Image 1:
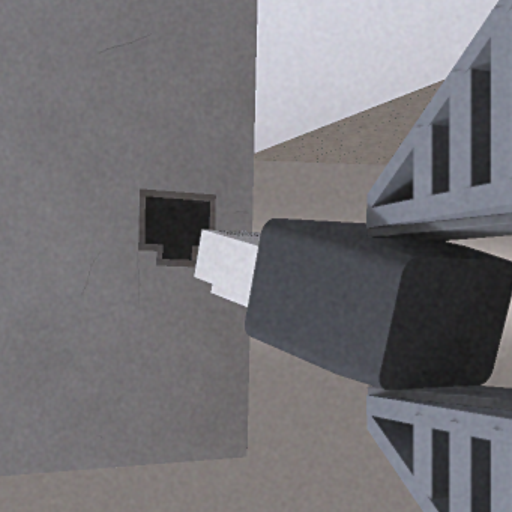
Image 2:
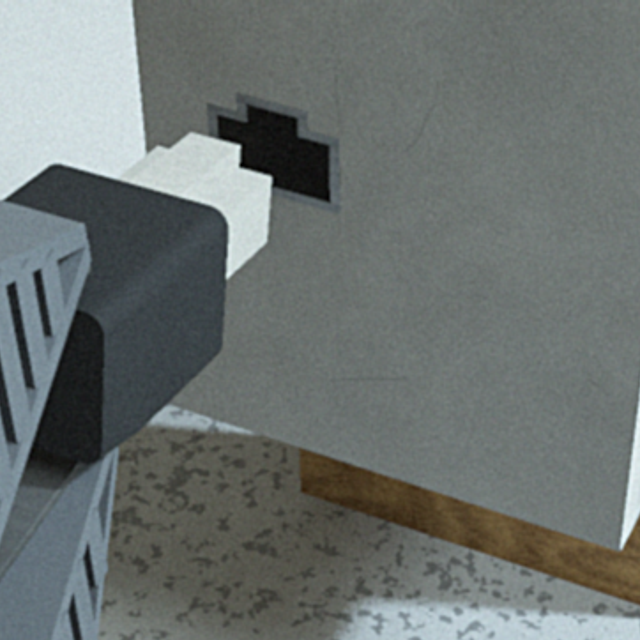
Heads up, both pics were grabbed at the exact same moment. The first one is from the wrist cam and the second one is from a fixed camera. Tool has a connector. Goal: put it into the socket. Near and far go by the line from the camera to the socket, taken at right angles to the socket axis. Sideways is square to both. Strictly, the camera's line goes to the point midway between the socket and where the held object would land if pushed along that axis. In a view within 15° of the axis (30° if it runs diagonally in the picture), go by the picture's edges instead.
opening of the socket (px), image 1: x=177, y=222
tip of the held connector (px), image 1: x=230, y=254
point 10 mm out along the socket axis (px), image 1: x=220, y=217
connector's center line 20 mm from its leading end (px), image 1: x=336, y=288
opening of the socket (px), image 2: x=273, y=158
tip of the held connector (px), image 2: x=213, y=192
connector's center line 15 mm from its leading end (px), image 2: x=135, y=258
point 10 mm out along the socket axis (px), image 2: x=227, y=219
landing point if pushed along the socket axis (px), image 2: x=274, y=114
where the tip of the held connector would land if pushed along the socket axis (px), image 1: x=175, y=257
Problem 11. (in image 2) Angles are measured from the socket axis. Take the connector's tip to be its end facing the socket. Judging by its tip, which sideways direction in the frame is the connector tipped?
Right
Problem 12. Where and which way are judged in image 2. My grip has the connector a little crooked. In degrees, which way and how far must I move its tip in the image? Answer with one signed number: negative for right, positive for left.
7°
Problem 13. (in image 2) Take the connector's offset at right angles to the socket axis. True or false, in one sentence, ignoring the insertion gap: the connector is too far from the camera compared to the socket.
False, it is not too far from the camera.
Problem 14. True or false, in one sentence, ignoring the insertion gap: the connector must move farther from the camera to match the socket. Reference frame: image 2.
True, it must move farther from the camera.
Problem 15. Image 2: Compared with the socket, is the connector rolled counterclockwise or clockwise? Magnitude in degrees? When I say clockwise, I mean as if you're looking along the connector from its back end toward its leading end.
0°
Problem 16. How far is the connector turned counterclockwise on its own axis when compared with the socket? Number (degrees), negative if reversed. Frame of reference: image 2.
0
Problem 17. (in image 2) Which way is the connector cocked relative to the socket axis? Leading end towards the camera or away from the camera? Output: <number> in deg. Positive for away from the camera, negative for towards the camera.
+12
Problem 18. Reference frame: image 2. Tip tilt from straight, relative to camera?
12° away from the camera.
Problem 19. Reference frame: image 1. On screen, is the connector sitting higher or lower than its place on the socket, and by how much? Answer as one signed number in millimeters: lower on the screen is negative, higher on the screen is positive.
-5 mm
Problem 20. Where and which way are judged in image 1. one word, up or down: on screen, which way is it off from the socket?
down
